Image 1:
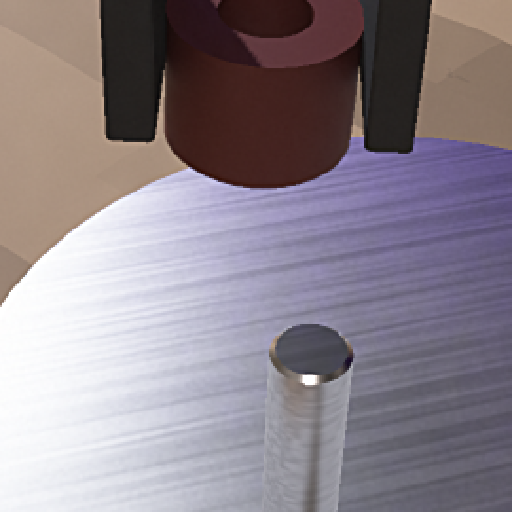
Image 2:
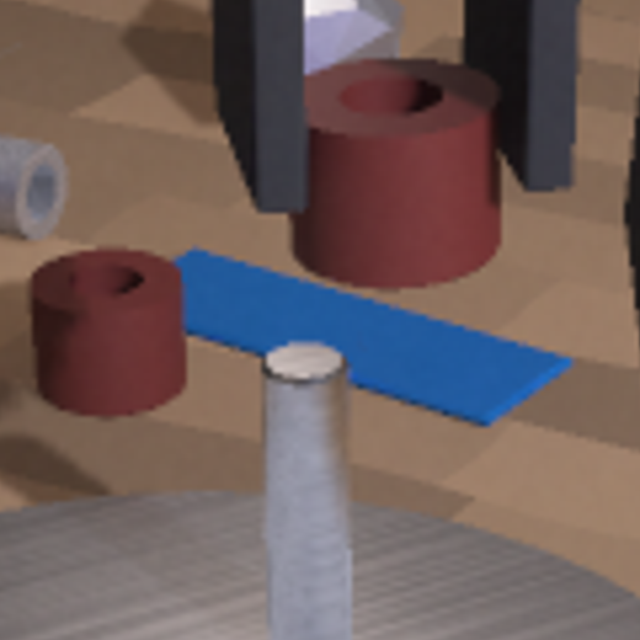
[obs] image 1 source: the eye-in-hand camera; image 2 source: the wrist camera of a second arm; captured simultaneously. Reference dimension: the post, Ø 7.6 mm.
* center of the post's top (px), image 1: (311, 349)
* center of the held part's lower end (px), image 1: (257, 132)
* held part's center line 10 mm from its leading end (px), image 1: (264, 36)
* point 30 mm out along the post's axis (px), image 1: (333, 69)
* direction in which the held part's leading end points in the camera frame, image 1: [-0.08, 0.75, 0.66]
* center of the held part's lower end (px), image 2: (395, 246)
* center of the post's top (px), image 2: (304, 360)
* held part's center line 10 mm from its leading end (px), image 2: (391, 126)
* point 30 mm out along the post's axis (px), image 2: (297, 18)
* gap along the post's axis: 15 mm
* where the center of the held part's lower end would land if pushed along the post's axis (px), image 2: (395, 417)
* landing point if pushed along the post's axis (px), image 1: (252, 259)
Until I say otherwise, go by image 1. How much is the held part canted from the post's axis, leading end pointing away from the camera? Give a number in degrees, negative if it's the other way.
0.1
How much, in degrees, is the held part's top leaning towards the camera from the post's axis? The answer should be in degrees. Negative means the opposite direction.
0.1
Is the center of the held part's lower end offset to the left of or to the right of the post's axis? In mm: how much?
left, 6 mm
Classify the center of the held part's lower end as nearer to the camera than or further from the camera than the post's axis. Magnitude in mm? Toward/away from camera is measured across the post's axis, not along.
further, 12 mm
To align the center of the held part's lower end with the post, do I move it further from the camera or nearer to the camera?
nearer
